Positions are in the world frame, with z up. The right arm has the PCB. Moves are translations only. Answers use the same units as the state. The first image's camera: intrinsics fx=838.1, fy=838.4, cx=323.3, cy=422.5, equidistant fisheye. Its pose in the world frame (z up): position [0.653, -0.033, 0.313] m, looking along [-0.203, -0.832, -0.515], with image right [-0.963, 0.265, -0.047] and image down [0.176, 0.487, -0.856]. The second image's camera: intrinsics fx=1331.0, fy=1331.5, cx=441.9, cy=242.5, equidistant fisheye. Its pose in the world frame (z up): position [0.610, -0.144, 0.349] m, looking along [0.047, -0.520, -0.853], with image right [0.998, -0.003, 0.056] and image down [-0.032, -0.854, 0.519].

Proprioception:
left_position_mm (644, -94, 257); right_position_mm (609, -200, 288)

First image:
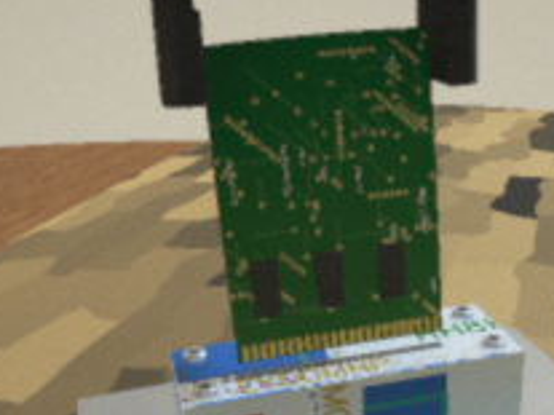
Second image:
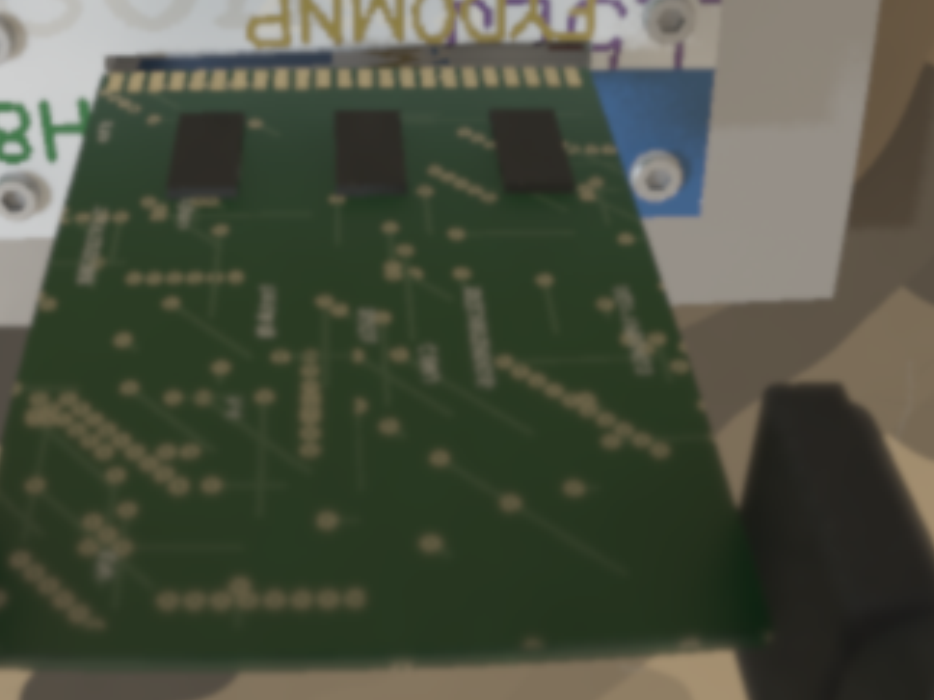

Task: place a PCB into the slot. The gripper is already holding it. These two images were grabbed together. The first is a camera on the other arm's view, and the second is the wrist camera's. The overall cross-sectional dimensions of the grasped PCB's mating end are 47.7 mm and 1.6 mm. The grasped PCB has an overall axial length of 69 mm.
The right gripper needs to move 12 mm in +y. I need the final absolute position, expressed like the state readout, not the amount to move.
(609, -188, 288)
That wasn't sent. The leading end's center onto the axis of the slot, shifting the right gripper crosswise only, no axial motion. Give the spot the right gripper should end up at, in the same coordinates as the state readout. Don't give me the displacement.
(609, -200, 288)
